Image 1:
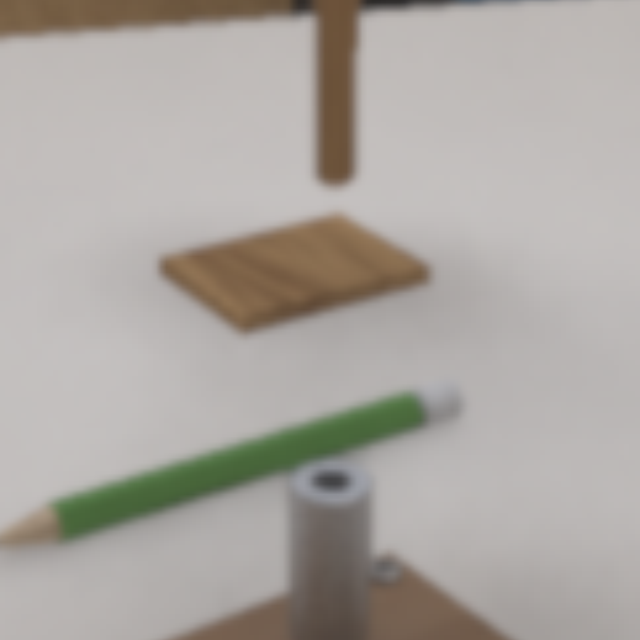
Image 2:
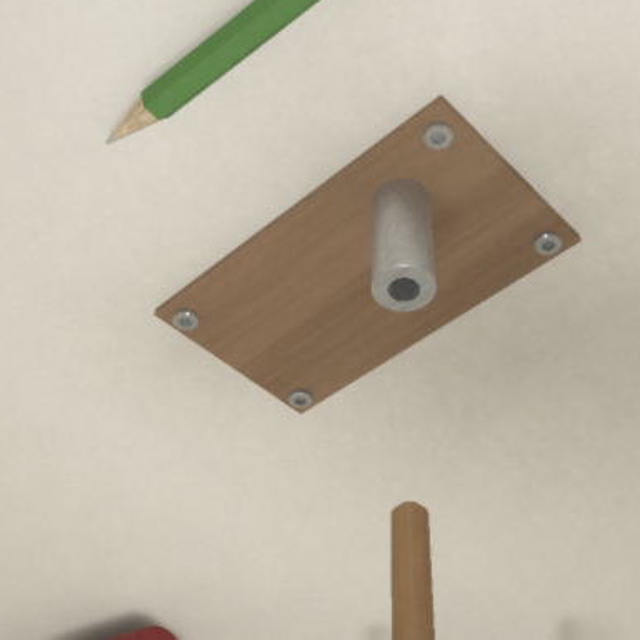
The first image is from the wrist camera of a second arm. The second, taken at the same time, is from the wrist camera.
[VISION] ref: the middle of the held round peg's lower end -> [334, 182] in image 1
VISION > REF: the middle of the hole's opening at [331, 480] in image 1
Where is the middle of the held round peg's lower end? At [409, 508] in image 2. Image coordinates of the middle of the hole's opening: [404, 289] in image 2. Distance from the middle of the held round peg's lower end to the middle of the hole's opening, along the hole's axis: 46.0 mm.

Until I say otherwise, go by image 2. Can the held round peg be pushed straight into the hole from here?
Yes. It's lined up and straight, so guide it straight in.
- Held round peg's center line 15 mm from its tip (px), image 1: [336, 74]
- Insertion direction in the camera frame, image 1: [0.00, 0.88, 0.47]
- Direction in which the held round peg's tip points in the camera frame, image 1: [0.00, 0.88, 0.47]
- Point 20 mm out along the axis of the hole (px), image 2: [406, 371]
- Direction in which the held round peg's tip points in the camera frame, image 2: [-0.02, -0.59, 0.80]
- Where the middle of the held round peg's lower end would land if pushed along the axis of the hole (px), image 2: [402, 289]
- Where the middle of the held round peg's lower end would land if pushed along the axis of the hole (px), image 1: [330, 480]
